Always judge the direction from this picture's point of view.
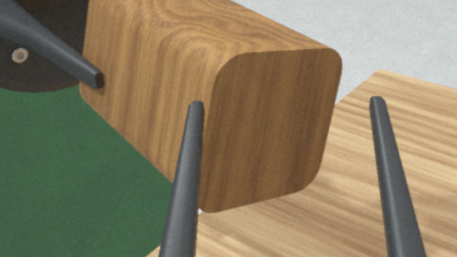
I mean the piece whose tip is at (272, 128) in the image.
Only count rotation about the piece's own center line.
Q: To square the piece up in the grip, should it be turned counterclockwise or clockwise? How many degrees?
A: counterclockwise, 15°
